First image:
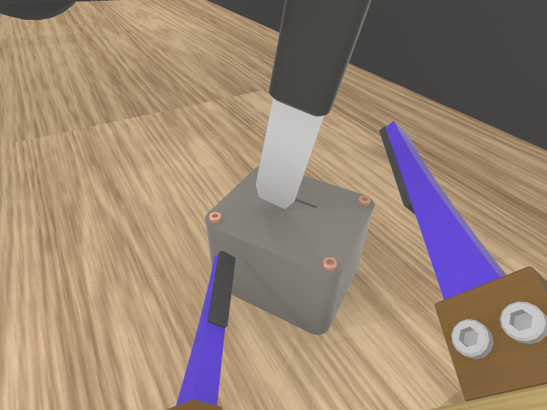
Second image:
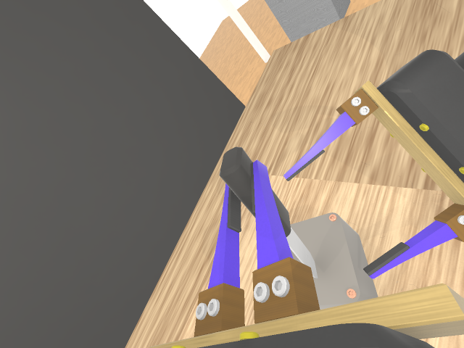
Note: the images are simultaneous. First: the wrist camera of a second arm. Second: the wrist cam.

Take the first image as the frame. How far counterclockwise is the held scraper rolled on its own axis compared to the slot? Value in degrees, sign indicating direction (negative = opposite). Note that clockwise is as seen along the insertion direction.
6.4
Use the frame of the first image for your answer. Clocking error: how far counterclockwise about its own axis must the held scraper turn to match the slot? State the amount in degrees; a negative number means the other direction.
-6.4
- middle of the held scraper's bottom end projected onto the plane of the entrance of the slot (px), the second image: (316, 270)
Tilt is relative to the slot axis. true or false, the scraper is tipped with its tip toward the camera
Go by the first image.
false
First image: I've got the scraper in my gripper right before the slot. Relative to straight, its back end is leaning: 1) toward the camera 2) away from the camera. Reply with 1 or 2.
1
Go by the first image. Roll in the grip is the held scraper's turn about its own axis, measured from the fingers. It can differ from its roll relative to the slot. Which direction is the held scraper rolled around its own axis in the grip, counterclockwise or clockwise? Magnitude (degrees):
counterclockwise, 3.1°
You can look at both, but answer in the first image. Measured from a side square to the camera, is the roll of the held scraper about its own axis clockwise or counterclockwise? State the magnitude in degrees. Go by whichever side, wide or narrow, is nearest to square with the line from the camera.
clockwise, 11.5°
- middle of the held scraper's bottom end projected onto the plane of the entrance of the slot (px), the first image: (272, 205)
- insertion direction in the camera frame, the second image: [0.66, 0.49, 0.57]
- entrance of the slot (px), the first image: (297, 200)
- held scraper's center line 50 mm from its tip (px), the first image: (294, 120)
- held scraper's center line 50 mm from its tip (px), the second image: (287, 233)
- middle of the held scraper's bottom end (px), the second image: (315, 269)
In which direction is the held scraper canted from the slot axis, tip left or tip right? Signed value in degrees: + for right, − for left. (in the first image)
-9.2
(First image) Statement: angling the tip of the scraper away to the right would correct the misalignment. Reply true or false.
true
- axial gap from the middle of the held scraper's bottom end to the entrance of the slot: 2 mm
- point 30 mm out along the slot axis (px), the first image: (302, 147)
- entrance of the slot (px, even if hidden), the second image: (303, 260)
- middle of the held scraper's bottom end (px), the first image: (272, 202)
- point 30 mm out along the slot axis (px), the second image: (283, 250)
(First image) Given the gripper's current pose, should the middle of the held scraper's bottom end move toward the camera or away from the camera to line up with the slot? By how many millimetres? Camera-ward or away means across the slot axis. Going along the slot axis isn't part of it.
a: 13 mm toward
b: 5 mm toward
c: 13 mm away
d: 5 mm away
d
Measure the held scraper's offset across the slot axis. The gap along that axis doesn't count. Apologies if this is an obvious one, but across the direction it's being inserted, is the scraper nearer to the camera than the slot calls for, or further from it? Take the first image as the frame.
nearer
